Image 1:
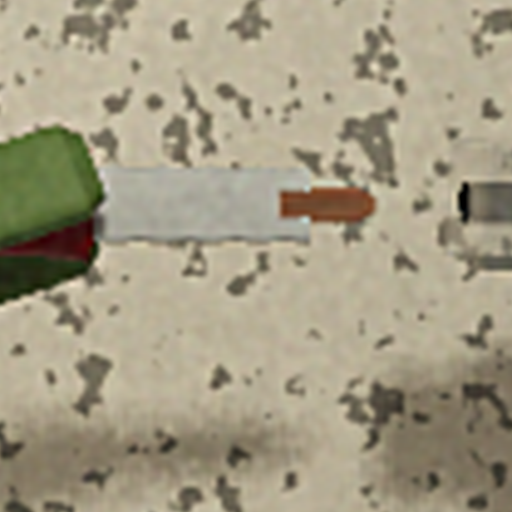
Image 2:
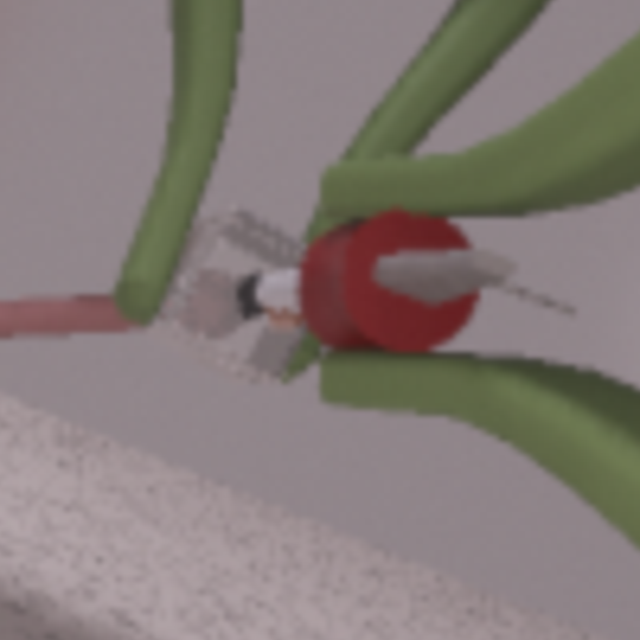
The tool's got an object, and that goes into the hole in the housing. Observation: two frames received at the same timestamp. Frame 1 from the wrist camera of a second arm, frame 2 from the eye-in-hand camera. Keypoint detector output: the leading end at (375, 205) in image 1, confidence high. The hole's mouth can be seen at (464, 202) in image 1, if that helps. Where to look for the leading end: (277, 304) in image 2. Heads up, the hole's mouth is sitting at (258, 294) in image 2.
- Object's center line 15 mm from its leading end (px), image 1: (223, 205)
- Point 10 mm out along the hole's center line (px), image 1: (366, 199)
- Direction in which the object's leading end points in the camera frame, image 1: [0.98, 0.00, 0.22]
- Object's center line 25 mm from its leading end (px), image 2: (351, 290)
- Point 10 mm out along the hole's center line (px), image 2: (281, 289)
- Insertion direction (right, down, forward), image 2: [-0.06, 0.06, 1.00]
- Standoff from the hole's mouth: 8.7 mm
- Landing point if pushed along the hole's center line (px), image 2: (257, 308)
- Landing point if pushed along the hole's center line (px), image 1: (460, 207)
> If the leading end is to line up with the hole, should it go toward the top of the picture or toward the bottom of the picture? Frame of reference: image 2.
Up
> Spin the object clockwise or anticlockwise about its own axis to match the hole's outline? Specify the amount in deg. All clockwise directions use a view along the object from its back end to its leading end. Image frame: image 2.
Can't tell exactly from this view: somewhere between 16° clockwise and 19° anticlockwise. I'd look again from closer, or from another side.
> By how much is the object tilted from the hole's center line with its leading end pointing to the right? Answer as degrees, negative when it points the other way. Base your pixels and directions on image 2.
-1
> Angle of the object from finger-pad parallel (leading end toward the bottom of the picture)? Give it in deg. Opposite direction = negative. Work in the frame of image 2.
3
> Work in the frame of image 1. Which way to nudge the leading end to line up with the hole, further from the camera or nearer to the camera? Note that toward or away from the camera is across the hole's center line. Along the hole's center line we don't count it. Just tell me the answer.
Nearer
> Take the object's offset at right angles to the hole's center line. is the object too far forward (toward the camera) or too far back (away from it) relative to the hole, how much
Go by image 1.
too far back, 1.3 mm
